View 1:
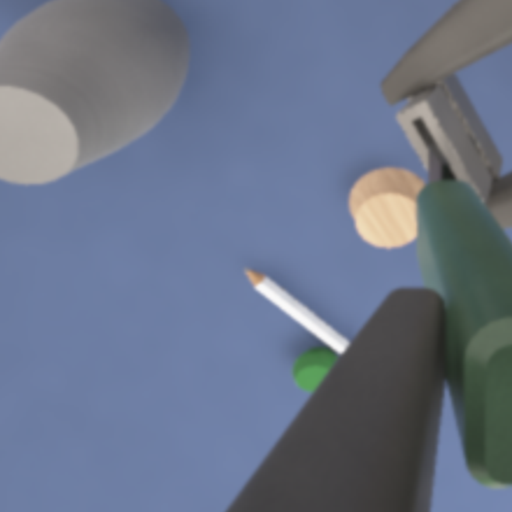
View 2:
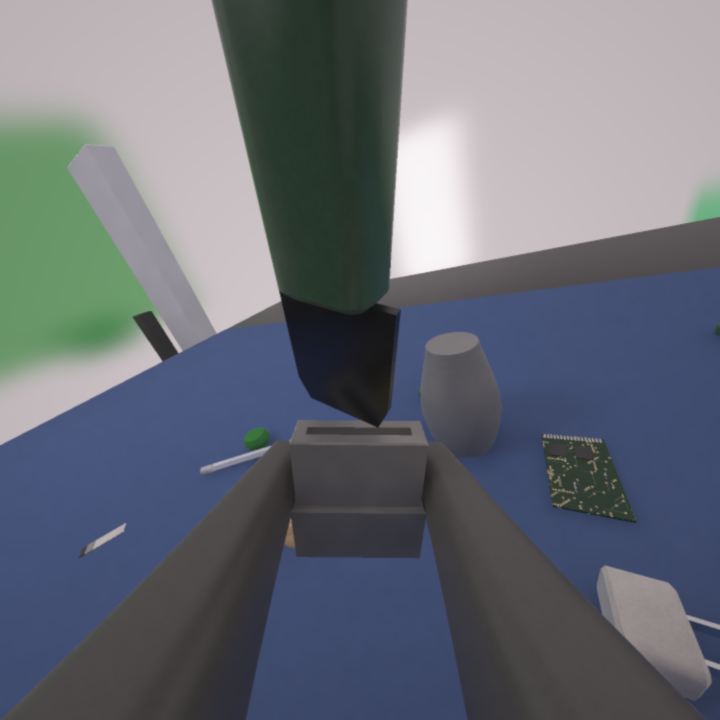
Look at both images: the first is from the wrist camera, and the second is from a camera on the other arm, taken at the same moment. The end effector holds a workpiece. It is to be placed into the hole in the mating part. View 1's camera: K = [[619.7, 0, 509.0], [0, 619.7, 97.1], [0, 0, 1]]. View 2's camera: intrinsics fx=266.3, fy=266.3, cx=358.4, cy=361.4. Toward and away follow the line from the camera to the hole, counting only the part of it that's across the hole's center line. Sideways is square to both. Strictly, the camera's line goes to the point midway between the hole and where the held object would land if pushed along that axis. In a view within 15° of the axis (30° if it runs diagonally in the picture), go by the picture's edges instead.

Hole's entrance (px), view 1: [441, 161]
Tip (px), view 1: [430, 186]
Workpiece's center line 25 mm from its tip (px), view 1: [440, 211]
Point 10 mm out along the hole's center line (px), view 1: [434, 174]
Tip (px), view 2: [343, 410]
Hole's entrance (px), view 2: [359, 431]
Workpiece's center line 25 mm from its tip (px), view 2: [337, 336]
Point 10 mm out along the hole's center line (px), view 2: [359, 397]
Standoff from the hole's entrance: 0.26 cm
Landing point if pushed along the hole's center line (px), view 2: [343, 418]
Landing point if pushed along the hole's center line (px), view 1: [431, 182]

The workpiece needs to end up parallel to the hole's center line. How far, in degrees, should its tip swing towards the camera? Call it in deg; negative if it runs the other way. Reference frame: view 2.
18

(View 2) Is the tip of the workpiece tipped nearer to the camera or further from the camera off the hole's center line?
Further

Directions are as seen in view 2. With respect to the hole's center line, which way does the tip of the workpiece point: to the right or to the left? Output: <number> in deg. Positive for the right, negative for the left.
2

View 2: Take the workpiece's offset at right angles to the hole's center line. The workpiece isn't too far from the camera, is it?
Yes, it is.

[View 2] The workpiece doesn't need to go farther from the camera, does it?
No, it doesn't.

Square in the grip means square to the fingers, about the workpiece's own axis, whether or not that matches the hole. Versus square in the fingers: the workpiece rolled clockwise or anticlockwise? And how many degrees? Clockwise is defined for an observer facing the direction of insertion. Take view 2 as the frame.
0 deg

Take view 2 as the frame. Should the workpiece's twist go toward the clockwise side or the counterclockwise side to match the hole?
counterclockwise

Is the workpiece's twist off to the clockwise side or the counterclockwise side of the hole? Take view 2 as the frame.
clockwise

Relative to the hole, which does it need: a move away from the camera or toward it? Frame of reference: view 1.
toward

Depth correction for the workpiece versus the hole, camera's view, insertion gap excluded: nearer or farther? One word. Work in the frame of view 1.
nearer
